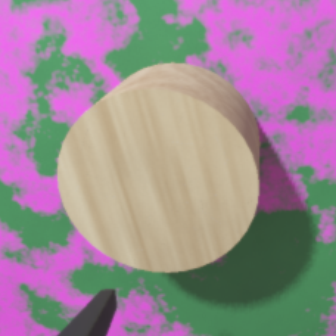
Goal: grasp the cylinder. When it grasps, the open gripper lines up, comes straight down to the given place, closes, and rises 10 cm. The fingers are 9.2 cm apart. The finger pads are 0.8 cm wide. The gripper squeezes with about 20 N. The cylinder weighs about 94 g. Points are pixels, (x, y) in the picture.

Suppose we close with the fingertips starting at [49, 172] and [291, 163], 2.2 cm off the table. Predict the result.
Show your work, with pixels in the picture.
Way in: clear.
The fingers overlap it by 2.3 cm from their tips.
Width at the pads: 6.6 cm
Once gripped, the pads press on it head-on.
Weight: about 94 g
Center of mass: [170, 163], 0.2 cm horizontally from the middle of where it's gripped
The pads can hold that.
Answer: It's held firmly, and lifts cleanly.
